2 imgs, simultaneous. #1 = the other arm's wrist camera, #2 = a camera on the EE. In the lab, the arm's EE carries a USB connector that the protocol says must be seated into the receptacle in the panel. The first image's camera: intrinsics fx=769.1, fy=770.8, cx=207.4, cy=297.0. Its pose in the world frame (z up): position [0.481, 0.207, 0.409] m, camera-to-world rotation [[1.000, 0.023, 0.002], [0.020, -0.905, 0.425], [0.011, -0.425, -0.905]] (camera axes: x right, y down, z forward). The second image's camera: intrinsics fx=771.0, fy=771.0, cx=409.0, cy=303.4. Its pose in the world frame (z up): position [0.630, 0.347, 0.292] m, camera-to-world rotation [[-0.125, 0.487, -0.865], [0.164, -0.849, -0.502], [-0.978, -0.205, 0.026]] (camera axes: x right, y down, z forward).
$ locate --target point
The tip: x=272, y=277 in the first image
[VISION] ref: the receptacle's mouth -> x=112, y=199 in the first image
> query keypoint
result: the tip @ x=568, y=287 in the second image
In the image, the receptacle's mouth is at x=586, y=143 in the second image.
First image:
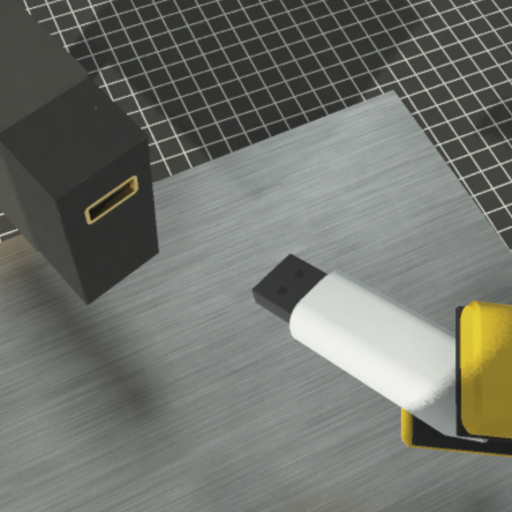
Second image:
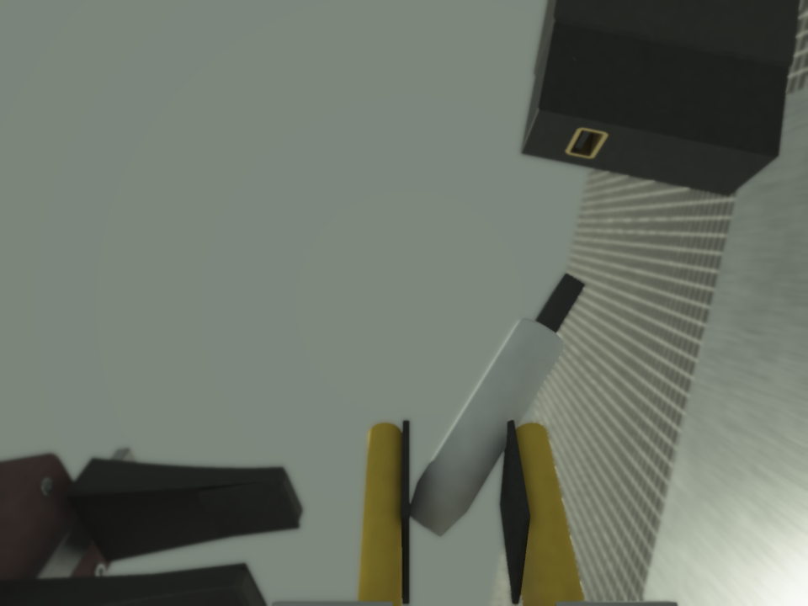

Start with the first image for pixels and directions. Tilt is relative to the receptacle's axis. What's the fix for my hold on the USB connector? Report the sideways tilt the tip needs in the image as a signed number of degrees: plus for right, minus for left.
11°
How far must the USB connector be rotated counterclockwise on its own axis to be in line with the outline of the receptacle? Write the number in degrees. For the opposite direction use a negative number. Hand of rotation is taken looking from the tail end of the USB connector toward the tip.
-1
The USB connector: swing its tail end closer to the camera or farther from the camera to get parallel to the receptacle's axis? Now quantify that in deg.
Farther, 18 deg
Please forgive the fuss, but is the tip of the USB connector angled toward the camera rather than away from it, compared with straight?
No
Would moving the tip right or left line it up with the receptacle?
Left
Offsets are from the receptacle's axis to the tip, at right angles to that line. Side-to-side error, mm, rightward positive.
13.0 mm
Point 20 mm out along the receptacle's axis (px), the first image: x=170, y=261
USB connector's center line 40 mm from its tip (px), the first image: x=435, y=374
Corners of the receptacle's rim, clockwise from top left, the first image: x=87, y=209, x=133, y=178, x=135, y=190, x=90, y=221
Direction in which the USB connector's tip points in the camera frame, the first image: [-0.67, -0.44, 0.59]
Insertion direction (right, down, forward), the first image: [-0.65, -0.69, 0.31]
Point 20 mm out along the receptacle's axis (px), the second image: x=571, y=227
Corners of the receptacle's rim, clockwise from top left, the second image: x=581, y=129, x=604, y=133, x=590, y=156, x=569, y=152
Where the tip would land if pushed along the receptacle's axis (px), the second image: x=598, y=115
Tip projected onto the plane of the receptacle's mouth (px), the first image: x=159, y=164
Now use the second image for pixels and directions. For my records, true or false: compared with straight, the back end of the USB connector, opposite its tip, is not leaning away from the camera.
True
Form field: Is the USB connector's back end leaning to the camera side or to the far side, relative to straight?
The back end leans 8° to the camera side.
